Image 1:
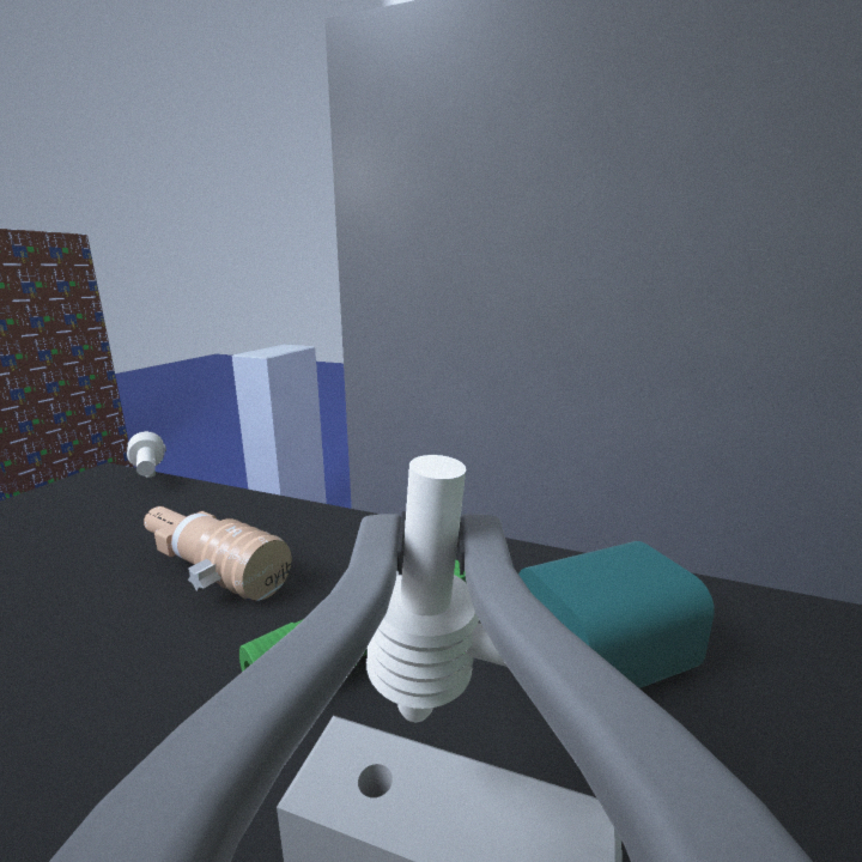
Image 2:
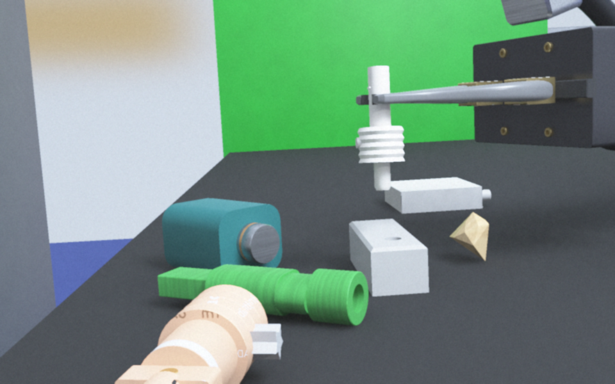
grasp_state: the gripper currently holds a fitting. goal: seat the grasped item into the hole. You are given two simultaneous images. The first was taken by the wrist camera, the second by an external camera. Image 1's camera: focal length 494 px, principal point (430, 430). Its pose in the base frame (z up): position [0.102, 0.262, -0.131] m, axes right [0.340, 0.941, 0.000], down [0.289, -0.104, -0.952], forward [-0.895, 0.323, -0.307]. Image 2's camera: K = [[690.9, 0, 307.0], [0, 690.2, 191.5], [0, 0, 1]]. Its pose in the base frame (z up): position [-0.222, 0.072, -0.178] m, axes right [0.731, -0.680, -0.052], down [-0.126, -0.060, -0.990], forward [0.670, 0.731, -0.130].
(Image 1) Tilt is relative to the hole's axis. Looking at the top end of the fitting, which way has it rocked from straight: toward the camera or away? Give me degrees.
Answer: Toward the camera, 3.0°
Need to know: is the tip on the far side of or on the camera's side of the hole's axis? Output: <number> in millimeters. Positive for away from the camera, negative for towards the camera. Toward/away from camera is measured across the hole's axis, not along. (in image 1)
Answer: -1.7
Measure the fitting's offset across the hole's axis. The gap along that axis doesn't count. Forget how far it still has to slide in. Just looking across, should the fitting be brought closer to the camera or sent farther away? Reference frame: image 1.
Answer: farther away
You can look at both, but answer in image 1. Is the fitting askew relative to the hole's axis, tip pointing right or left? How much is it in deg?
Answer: Left, 4.3°
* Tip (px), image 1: (415, 709)
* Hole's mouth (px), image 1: (375, 780)
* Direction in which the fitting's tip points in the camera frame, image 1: [-0.08, 0.93, 0.35]
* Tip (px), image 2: (382, 189)
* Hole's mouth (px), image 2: (393, 238)
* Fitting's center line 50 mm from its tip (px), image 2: (378, 83)
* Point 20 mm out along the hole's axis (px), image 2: (391, 196)
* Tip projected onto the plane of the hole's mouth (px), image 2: (384, 235)
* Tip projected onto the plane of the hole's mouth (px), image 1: (416, 783)
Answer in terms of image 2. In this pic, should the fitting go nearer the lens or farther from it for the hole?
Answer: Nearer
